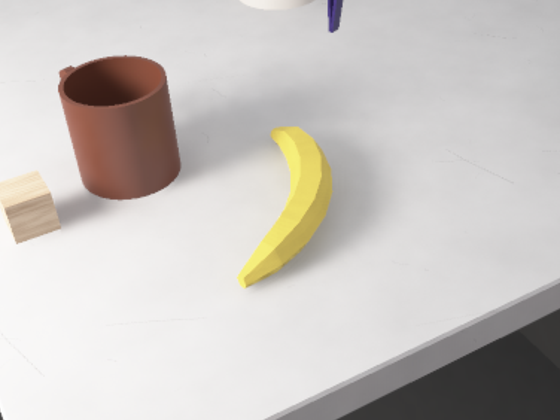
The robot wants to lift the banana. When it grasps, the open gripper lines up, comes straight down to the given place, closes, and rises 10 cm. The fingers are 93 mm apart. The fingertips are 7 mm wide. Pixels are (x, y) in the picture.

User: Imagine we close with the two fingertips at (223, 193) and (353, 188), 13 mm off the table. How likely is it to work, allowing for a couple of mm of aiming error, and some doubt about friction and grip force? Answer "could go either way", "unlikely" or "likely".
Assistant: could go either way
